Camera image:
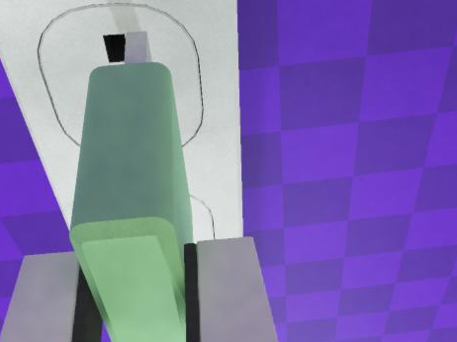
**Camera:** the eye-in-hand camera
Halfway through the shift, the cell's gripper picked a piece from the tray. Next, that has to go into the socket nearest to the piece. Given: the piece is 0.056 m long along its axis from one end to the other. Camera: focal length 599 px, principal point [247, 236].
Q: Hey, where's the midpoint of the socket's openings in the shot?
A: [125, 90]
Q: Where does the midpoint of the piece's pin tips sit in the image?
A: [148, 90]
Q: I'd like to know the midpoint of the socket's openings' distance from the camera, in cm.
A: 14.2 cm
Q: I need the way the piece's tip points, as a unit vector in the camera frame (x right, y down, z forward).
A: [-0.09, -0.76, 0.64]
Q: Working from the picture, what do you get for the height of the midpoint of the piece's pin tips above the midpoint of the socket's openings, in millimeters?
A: 6.8 mm
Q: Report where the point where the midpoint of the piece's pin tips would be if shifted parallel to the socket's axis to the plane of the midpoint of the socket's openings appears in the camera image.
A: [148, 70]
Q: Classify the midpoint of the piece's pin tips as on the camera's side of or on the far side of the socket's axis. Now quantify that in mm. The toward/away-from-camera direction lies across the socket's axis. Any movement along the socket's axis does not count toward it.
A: camera's side, 5.9 mm
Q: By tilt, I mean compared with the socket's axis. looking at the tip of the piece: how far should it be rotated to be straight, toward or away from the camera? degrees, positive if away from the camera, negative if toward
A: -2°
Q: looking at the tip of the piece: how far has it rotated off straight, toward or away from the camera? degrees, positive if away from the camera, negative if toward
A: +2°
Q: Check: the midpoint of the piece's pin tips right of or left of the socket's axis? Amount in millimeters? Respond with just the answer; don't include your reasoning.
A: right, 4.8 mm
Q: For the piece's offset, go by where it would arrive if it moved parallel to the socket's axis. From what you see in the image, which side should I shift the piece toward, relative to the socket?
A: The left
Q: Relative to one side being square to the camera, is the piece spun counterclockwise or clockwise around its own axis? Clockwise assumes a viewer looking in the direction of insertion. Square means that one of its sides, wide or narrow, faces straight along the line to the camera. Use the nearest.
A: counterclockwise
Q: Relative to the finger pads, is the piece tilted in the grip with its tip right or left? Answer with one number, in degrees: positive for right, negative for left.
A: -1
